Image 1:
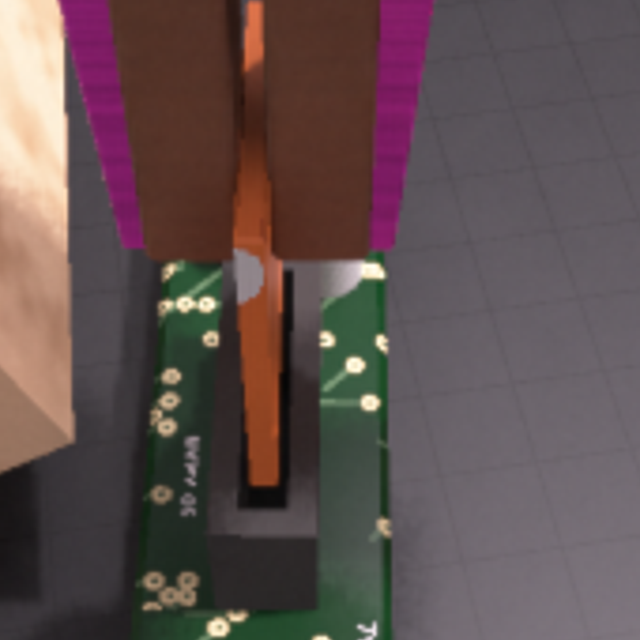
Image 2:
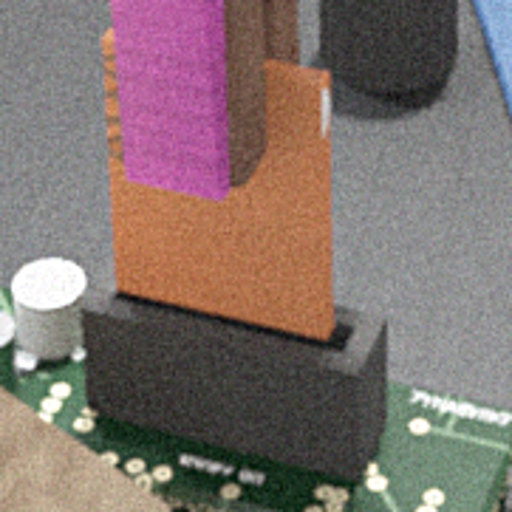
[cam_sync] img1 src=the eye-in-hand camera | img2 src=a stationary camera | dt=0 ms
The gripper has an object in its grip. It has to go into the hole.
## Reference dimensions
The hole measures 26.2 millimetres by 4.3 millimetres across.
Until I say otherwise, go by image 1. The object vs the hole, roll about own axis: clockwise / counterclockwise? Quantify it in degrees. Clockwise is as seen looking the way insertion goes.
0°

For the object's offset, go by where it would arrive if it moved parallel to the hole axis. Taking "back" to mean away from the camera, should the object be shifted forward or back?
forward

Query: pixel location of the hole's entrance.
[267, 382]

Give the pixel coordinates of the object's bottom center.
[267, 371]

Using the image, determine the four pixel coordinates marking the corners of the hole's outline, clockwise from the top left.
[248, 268], [294, 268], [288, 509], [237, 509]

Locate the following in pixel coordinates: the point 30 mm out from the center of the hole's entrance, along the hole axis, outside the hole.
[254, 144]

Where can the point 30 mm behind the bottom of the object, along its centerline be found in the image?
[256, 132]

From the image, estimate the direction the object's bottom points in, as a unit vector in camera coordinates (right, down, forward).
[0.02, 0.57, 0.82]

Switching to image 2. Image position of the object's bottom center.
[223, 308]

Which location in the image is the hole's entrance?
[232, 312]

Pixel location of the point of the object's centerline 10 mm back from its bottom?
[220, 231]

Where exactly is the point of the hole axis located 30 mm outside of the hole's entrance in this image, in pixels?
[224, 74]

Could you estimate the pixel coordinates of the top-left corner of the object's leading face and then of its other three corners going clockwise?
[124, 278], [333, 327], [326, 340], [116, 290]

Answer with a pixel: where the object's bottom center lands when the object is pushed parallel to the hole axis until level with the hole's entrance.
[223, 310]

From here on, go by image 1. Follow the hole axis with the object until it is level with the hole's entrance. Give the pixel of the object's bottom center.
[268, 372]
